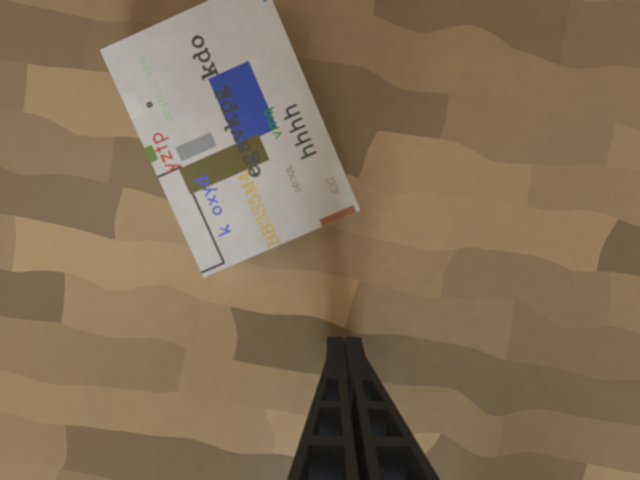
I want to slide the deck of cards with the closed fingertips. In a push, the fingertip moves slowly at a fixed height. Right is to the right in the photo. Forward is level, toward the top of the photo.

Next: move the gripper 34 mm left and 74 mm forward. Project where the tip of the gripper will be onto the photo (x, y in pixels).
(255, 165)

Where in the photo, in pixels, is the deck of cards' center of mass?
(238, 138)

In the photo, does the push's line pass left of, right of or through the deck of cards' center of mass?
Through it

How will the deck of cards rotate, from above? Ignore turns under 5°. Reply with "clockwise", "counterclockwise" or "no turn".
no turn
